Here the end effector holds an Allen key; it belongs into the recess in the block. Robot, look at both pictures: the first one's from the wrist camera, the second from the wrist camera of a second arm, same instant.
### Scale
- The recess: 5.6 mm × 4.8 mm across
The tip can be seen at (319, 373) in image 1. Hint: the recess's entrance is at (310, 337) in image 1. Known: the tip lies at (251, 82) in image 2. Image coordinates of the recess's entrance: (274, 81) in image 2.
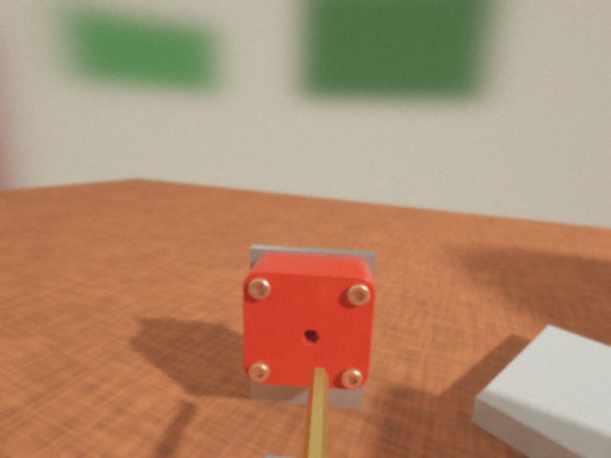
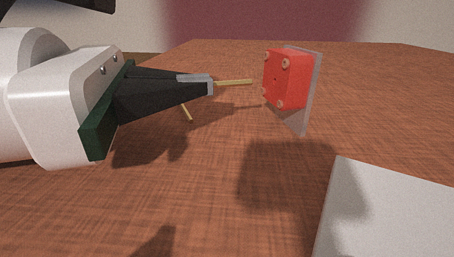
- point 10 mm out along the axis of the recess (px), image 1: (308, 356)
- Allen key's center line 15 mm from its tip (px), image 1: (316, 418)
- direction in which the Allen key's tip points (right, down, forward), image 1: [0.05, -0.24, 0.97]
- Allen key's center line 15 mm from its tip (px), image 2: (232, 83)
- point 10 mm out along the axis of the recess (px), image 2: (262, 82)
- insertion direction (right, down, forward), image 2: [0.96, -0.12, 0.24]
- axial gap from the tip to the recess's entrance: 20.1 mm
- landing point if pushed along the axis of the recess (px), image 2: (276, 80)
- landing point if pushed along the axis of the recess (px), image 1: (321, 333)
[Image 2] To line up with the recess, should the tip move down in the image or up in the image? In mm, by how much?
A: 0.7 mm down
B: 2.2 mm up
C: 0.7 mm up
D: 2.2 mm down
A
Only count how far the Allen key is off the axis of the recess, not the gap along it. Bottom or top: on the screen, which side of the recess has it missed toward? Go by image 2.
top
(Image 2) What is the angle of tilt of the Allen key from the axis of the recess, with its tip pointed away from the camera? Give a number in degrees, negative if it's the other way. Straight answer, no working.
0
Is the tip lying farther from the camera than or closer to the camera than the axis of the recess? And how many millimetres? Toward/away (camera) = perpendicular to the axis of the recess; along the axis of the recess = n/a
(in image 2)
3.9 mm closer
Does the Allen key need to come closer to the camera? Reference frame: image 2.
No.
